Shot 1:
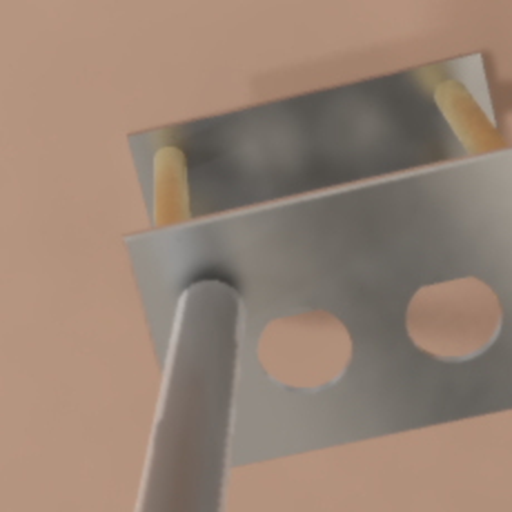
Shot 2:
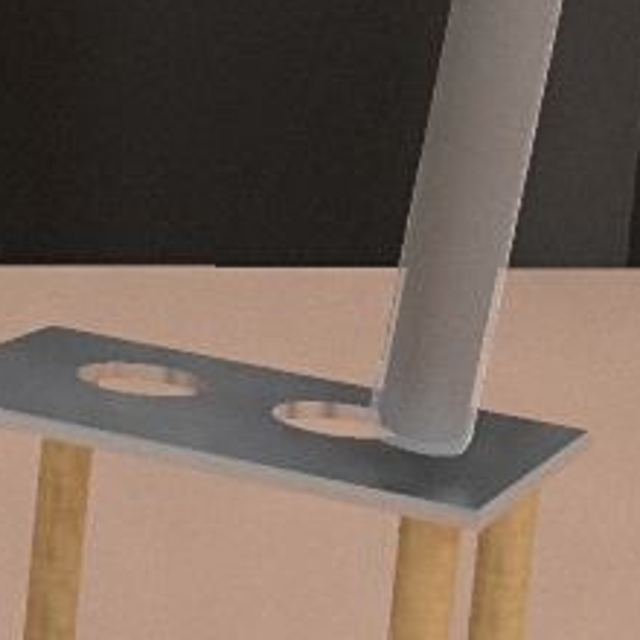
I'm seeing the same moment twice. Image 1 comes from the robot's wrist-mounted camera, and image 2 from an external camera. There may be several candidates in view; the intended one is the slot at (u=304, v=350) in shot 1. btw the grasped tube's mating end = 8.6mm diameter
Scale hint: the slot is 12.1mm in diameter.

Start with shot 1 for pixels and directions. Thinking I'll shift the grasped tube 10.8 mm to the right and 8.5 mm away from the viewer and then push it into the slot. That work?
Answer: Not yet. Swing the grasped tube's rear end 6° to the right, pivoting on its leading end. Then make that move, and guide it straight in.
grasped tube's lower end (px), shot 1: (211, 308)
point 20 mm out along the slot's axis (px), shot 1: (322, 429)
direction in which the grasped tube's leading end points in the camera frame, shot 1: [0.17, -0.23, 0.96]
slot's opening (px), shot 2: (340, 419)
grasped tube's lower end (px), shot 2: (417, 438)
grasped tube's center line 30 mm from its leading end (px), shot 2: (488, 91)
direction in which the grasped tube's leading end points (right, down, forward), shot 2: [-0.17, 0.97, 0.14]
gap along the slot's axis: 2.0 mm
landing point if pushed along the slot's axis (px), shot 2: (415, 462)
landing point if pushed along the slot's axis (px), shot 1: (211, 301)

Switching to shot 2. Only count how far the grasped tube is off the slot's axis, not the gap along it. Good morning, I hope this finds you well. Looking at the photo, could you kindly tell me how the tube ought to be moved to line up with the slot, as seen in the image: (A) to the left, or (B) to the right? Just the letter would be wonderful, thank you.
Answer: A

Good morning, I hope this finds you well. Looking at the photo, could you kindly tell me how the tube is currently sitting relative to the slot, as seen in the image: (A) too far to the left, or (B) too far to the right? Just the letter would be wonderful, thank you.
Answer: B
